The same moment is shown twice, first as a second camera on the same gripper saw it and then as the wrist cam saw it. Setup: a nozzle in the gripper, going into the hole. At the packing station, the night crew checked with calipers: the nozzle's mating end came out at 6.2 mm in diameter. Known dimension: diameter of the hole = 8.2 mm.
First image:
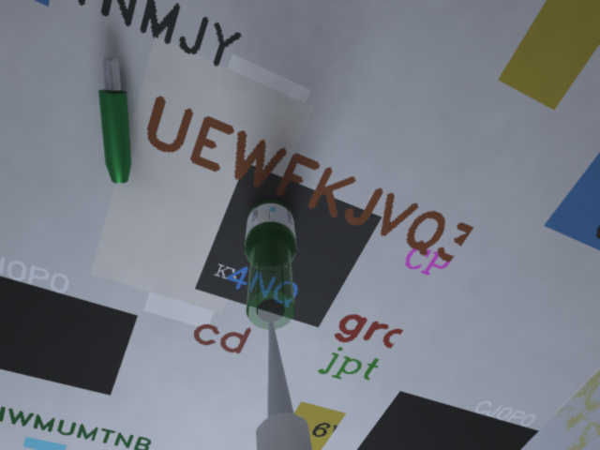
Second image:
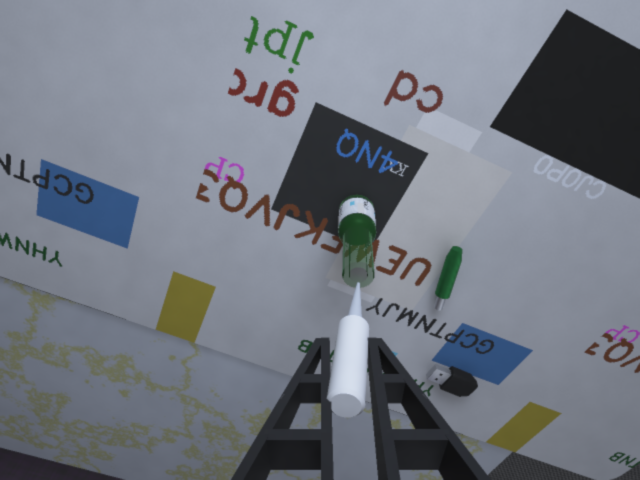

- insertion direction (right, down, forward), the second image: [0.06, -0.52, 0.85]
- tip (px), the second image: (358, 283)
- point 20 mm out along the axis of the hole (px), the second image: (359, 305)
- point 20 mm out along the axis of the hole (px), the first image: (270, 362)
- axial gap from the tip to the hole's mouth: 5.8 mm
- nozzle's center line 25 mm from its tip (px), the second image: (354, 318)
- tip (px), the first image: (270, 323)
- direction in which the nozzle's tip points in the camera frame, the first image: [-0.14, -0.53, 0.84]
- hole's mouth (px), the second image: (358, 275)
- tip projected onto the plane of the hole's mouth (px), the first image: (270, 310)
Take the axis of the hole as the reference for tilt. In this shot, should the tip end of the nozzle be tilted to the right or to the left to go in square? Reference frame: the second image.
It should be tilted to the left.
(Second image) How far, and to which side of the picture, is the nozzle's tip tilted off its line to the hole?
4° to the right
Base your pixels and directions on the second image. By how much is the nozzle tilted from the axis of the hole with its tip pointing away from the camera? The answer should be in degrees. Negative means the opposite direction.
6
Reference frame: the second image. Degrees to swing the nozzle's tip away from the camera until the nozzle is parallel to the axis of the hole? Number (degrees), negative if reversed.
-6
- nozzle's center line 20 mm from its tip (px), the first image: (277, 385)
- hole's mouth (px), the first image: (270, 310)
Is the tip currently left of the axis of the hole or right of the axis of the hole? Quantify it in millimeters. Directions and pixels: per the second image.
0.1 mm left
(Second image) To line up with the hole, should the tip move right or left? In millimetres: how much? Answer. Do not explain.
0.1 mm right
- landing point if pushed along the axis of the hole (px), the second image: (358, 275)
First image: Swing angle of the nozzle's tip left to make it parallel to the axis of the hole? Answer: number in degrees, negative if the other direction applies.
-4
